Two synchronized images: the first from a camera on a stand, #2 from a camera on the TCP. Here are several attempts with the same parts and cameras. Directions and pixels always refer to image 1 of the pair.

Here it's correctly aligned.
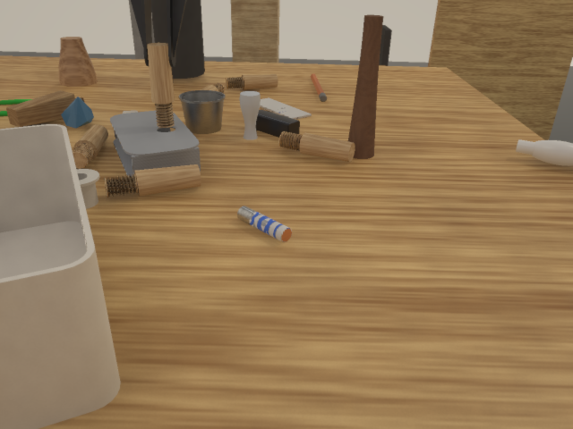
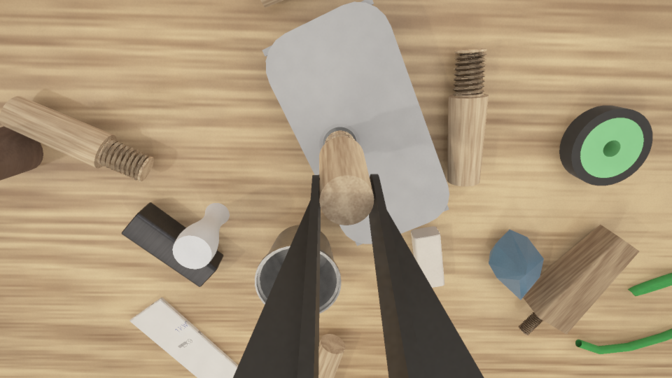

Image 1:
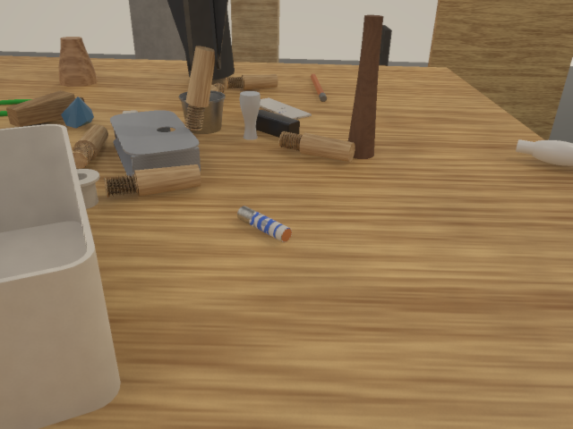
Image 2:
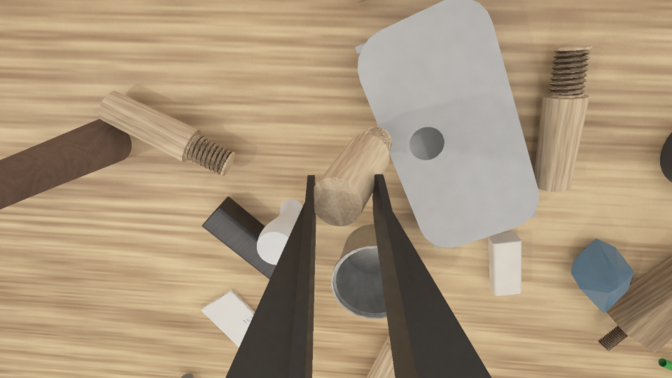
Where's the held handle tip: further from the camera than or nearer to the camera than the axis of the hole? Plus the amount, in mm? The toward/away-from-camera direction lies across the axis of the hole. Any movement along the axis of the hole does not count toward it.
6.3 mm nearer

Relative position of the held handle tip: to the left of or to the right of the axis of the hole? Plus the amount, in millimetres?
24.4 mm right
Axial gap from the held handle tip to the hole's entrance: 1.7 mm
